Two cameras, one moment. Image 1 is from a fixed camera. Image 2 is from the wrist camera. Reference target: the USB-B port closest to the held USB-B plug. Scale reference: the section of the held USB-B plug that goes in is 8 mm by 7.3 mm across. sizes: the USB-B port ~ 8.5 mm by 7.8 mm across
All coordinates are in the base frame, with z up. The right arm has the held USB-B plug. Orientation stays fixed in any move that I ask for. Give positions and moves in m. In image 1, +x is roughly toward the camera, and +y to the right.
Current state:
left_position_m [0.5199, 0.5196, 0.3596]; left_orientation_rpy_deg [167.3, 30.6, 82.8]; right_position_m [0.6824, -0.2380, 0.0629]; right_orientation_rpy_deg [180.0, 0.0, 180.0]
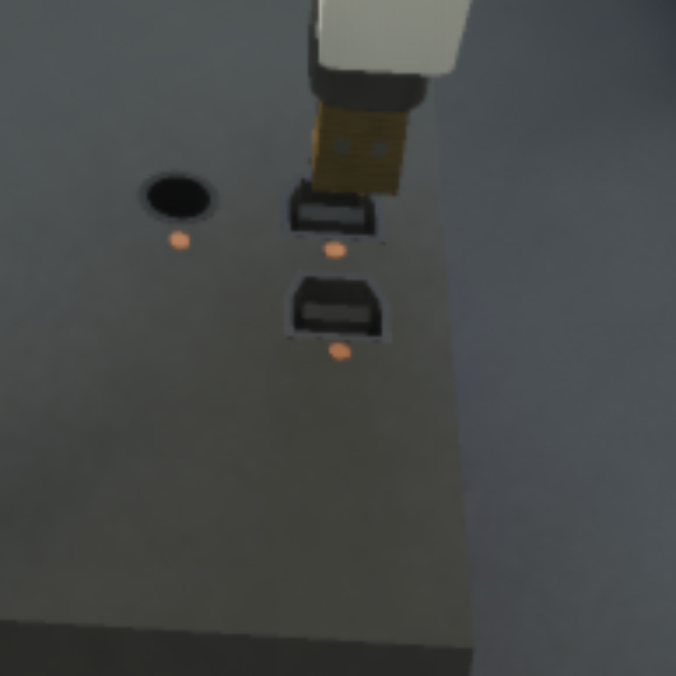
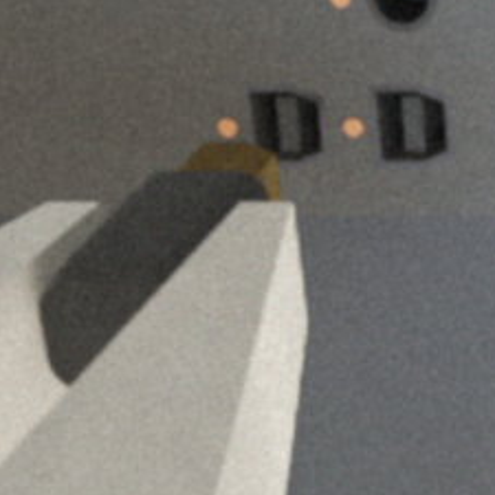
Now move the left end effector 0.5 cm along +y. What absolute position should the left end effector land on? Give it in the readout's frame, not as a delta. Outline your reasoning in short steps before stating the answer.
Now at [0.5199, 0.5196, 0.3596]
Move by [0.0000, 0.0050, 0.0000]
x: 0.5199 + 0.0000 = 0.5199
y: 0.5196 + 0.0050 = 0.5246
z: 0.3596 + 0.0000 = 0.3596
So: [0.5199, 0.5246, 0.3596]

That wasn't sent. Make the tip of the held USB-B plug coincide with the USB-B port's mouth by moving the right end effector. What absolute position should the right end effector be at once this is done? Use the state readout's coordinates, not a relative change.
[0.6824, -0.2379, 0.0458]
